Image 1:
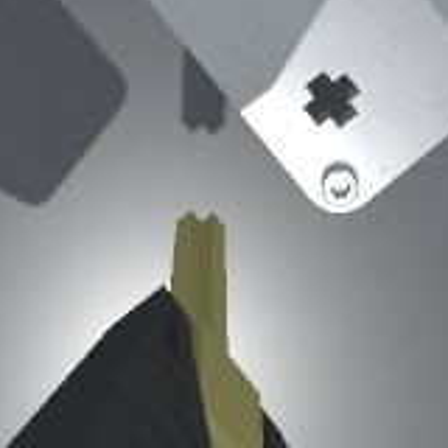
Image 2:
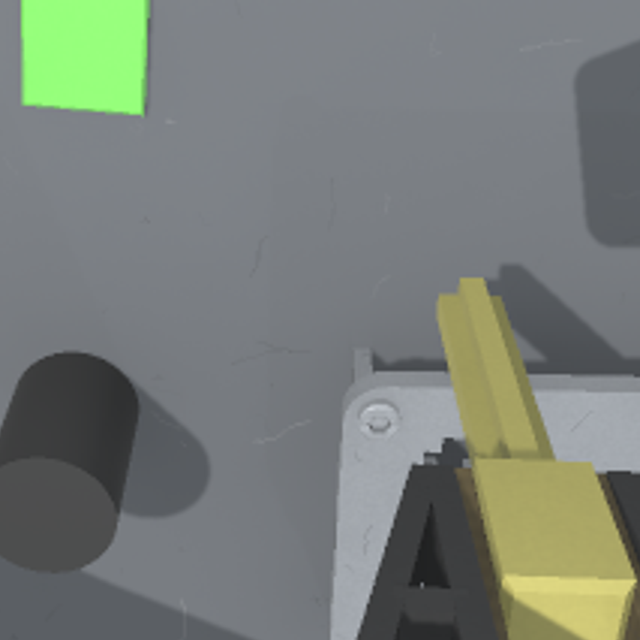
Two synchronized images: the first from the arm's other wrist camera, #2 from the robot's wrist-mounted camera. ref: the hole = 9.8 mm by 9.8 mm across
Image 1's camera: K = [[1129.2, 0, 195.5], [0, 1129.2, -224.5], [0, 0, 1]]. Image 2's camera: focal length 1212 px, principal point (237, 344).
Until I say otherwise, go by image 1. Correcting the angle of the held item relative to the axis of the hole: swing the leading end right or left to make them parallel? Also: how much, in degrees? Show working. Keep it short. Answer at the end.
Leading end at (199, 235)
30 mm back along its center line: (196, 320)
If it were straight, that would be at (200, 318)
The difference has a component of 3.7 px left
At about 6.86 px/mm, that's 3.7 / 6.86 = 0.5 mm
Its tail end leans asin(0.5 / 30) = 1° that way, so its leading end points right
=> Left, 1°
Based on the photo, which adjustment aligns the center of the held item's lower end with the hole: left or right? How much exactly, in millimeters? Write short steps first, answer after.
Leading end at (199, 235), hole at (331, 99)
Gap along the axis ≈ 6.4 mm
Pushed straight in, it lands at (199, 220)
Its miss has a component of 151.7 px left
Scale that way ≈ 5.62 px/mm
Offset = 151.7 / 5.62 = 27.0 mm
=> Right, 27.0 mm
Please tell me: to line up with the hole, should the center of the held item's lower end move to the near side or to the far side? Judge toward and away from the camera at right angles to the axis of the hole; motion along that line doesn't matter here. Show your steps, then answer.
Image 1: leading end at (199, 235), hole at (331, 99)
Image 2: leading end at (468, 305), hole at (454, 464)
Let g be the gap along the axis, d the offset away from image 1's camera, and s the offset to the right in image 1
s ≈ -27.0 mm
In image 1 it looks 12.2 mm out along the axis: 0.3 g + 0.93 d + 0.21 s = 12.2
In image 2 it looks -21.5 mm out along the axis: 0.59 g - 0.55 d + 0.59 s = -21.5
Solving: g = 6.5 mm, d = 17.1 mm
=> Near side
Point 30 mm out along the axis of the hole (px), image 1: (355, 156)
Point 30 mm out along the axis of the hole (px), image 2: (479, 592)
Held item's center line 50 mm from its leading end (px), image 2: (530, 523)
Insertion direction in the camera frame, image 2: [0.04, -0.50, 0.87]
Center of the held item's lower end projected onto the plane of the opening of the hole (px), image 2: (462, 284)
